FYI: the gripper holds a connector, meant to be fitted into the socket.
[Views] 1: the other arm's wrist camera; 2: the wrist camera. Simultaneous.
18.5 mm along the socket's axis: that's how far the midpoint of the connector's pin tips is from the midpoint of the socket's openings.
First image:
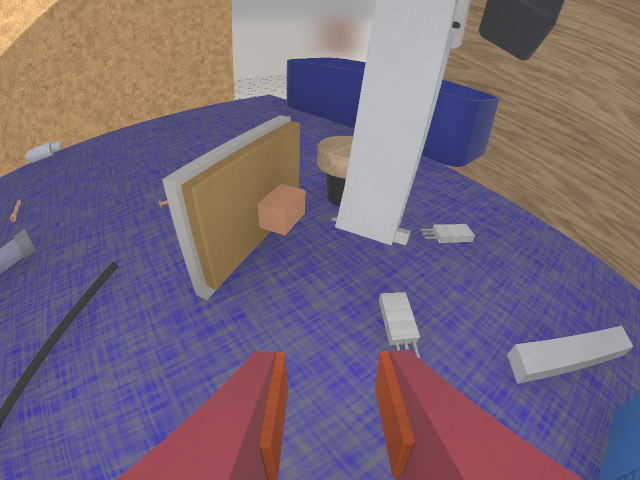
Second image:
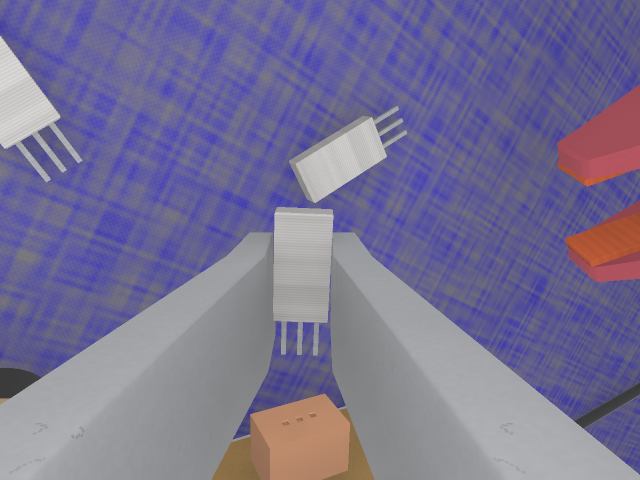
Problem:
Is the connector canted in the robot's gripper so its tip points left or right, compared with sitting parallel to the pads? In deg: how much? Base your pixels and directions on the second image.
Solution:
3° left
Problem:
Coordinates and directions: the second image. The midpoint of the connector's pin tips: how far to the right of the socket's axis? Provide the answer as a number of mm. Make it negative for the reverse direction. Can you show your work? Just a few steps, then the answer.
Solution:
Tip at (299, 353), socket at (299, 418)
Gap along the axis ≈ 18.5 mm
Pushed straight in, it lands at (298, 424)
Its miss has a component of 0.9 px left
Scale that way ≈ 4.29 px/mm
Offset = 0.9 / 4.29 = 0.2 mm
So: -0.2
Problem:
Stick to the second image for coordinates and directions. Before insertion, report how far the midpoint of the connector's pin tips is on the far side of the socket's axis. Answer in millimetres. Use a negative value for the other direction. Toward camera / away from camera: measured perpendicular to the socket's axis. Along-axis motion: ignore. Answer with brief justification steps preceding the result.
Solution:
The second image: tip at (299, 353), socket at (299, 418)
The first image: tip at (334, 218), socket at (295, 212)
Let g be the gap along the axis, d the offset away from the second image's camera, and s the offset to the right in the second image
s ≈ -0.2 mm
In the second image it looks 13.5 mm out along the axis: 0.8 g + 0.6 d = 13.5
In the first image it looks -2.2 mm across the axis (down is positive): 0.98 d + 0.21 s = -2.2
Solving: g = 18.5 mm, d = -2.2 mm
So: -2.2
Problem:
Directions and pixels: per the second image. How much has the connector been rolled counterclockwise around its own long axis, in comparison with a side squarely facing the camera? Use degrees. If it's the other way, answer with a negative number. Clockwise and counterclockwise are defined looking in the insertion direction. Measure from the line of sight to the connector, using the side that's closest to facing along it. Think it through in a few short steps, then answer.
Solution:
Across its tip, its midline runs from (281, 352) to (317, 354)
Square to the camera, that would run from (281, 353) to (317, 354)
So it's rolled about 1° clockwise
So: -1
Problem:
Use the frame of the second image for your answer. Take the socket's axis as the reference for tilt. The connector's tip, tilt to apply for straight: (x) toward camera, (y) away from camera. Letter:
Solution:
x
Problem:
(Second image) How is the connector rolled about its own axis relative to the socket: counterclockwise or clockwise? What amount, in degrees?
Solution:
27° clockwise
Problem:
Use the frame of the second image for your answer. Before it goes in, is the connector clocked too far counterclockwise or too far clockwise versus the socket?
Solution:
clockwise
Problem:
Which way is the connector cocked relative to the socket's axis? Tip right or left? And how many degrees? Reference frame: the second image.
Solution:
1° left
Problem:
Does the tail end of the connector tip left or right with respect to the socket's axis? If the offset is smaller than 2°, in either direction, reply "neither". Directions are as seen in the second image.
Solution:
neither
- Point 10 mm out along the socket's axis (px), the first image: (315, 217)
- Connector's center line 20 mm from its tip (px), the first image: (379, 229)
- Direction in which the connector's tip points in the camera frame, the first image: [-0.91, -0.26, 0.32]
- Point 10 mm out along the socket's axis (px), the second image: (300, 381)
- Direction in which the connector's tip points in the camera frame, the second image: [-0.04, 0.95, 0.32]
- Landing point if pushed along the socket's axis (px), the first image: (296, 207)
